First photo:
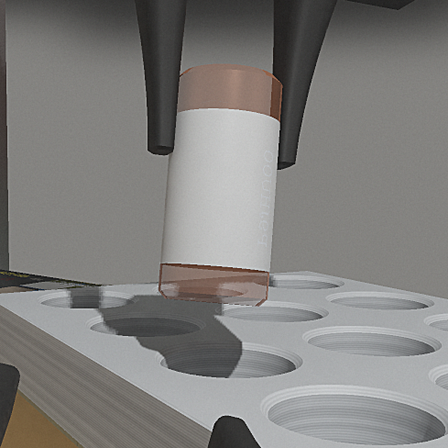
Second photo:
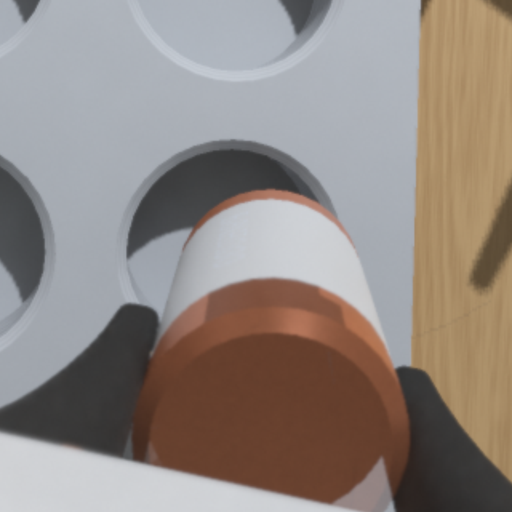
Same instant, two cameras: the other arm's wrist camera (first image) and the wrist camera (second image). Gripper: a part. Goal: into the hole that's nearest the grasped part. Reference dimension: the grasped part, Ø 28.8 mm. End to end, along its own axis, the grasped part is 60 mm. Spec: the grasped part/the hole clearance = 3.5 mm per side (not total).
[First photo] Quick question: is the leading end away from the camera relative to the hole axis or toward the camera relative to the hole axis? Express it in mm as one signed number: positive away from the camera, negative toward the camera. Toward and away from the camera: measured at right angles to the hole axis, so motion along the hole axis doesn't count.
-1
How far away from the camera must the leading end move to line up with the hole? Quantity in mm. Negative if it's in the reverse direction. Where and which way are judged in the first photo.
1
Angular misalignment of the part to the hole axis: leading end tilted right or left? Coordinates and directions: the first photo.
left
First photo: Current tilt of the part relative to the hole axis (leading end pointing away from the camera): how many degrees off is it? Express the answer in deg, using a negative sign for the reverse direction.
-10
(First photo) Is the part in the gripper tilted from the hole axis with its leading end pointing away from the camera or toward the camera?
toward
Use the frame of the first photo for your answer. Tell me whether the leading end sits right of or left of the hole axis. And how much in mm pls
4 mm left
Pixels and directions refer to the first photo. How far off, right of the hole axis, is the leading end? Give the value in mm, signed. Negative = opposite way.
-4
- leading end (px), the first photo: (211, 302)
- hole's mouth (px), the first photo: (227, 357)
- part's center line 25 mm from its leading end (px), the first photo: (218, 208)
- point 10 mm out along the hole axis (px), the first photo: (228, 320)
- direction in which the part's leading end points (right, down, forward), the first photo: [-0.08, 0.99, -0.07]
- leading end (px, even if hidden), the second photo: (269, 275)
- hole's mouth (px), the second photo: (231, 253)
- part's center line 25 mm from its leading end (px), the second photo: (269, 329)
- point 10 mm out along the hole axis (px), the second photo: (238, 262)
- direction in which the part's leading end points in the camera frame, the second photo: [-0.03, -0.16, 0.99]
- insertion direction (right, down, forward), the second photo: [-0.18, -0.04, 0.98]
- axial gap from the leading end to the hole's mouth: 15 mm
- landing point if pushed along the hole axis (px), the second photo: (255, 260)
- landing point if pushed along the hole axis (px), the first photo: (211, 358)
